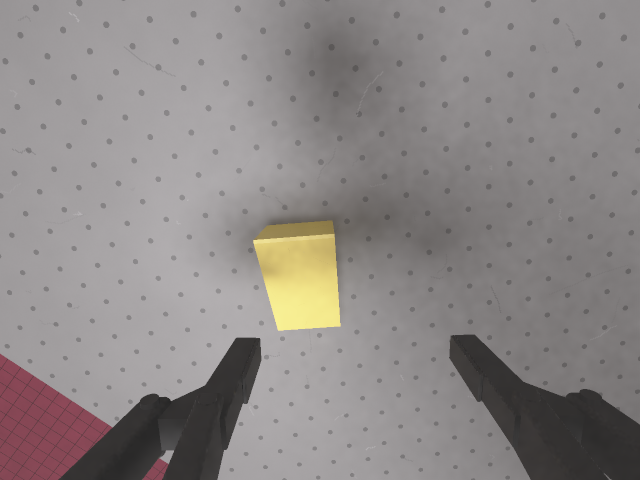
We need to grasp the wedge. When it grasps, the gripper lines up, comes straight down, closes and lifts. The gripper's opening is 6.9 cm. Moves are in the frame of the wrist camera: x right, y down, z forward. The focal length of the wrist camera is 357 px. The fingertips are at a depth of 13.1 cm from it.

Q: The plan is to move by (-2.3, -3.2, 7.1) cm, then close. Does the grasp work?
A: Yes

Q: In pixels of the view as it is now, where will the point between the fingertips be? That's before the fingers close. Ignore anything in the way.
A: (301, 252)

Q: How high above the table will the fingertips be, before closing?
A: 2.0 cm

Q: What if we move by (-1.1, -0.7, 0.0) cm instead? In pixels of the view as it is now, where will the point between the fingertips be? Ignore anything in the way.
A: (324, 327)

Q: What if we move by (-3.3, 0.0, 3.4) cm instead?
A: (276, 325)

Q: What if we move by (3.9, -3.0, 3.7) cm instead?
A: (429, 260)

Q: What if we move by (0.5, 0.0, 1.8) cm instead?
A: (361, 334)
